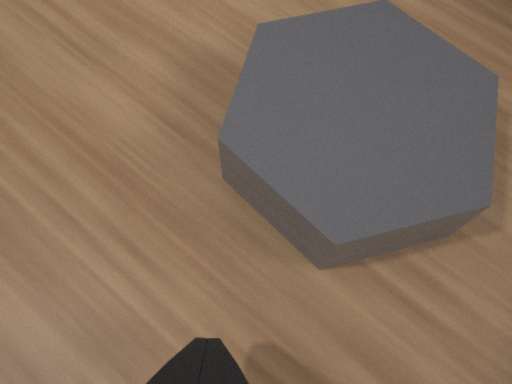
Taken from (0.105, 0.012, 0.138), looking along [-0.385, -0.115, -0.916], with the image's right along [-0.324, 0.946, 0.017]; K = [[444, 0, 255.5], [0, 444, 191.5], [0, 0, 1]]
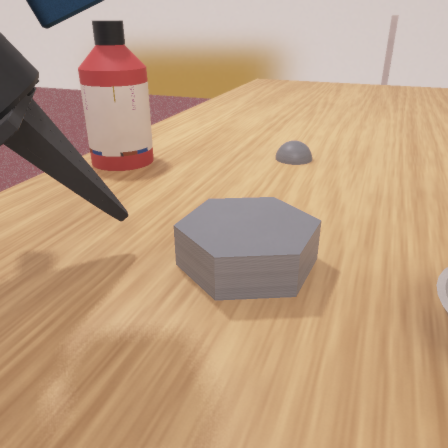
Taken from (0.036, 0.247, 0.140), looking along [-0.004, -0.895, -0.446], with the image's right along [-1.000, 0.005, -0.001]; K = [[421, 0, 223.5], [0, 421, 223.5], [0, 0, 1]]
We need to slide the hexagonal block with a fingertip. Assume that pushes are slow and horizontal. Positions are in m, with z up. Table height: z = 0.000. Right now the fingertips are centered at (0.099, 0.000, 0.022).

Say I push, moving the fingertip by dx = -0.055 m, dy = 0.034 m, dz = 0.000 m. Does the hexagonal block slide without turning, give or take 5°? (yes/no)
no

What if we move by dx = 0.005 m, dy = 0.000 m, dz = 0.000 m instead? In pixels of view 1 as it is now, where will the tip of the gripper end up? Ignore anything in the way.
(201, 366)

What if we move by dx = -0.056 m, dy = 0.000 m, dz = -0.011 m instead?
(275, 175)

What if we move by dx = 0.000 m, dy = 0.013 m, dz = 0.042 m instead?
(262, 353)

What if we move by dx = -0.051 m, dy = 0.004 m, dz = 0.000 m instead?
(286, 177)

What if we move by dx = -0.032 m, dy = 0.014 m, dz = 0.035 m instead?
(320, 196)

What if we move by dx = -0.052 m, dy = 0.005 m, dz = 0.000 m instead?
(289, 175)

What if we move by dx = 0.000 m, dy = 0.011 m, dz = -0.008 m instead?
(249, 364)
